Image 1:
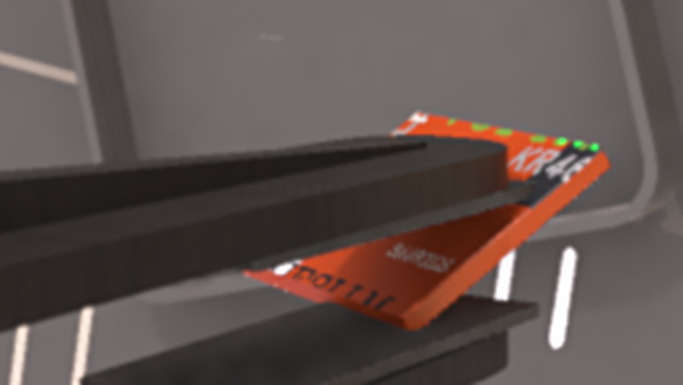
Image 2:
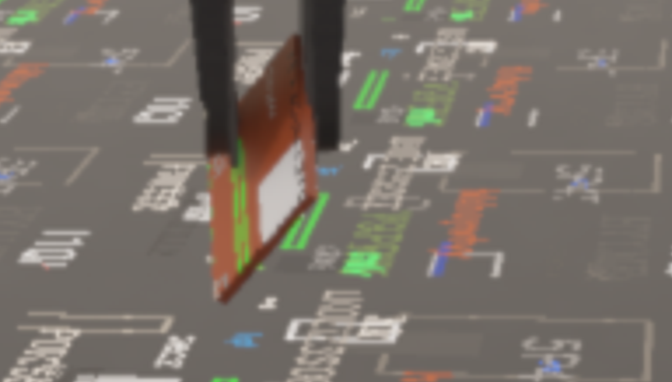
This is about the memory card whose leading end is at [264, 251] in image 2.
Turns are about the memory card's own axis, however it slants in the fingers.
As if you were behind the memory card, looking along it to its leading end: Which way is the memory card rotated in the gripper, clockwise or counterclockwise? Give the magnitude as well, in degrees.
Counterclockwise, 32°
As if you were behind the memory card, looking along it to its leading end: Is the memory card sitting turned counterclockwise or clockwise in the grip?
Counterclockwise
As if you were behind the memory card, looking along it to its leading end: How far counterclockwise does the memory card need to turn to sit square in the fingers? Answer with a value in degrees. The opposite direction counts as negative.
-32
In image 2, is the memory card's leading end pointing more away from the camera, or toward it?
Toward
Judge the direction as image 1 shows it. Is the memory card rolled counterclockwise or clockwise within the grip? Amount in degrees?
Counterclockwise, 32°
